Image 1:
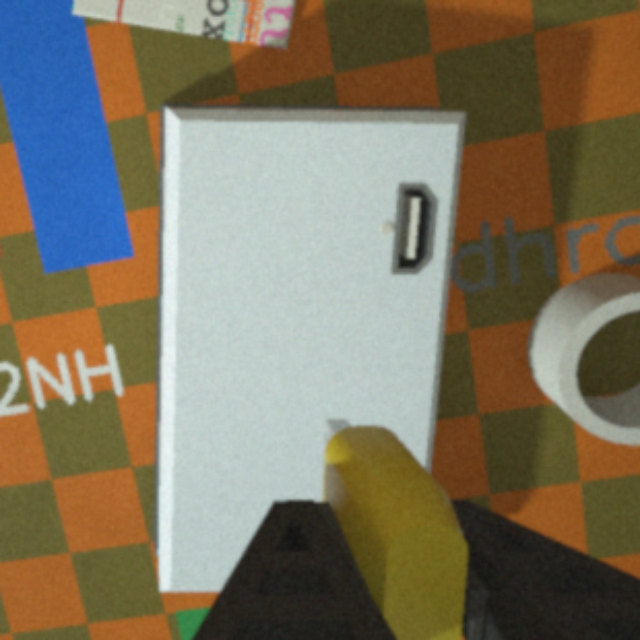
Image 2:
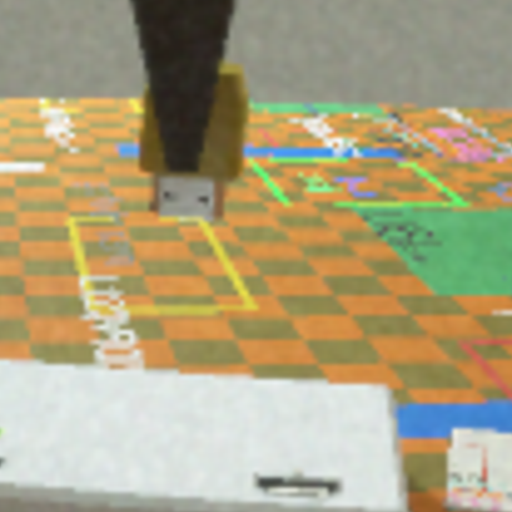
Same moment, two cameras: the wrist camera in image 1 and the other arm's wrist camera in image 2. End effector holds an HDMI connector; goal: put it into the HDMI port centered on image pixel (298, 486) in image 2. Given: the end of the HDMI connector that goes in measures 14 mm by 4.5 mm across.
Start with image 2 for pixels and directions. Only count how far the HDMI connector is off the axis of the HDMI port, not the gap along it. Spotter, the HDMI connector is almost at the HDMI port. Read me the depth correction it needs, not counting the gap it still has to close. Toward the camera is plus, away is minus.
+23.9 mm

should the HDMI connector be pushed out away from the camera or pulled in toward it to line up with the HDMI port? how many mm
pulled in toward the camera, 23.9 mm

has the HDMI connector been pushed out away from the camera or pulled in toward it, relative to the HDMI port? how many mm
pushed out away from the camera, 23.9 mm

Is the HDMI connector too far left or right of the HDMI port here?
left

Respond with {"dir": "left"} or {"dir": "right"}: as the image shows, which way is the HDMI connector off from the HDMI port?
{"dir": "left"}
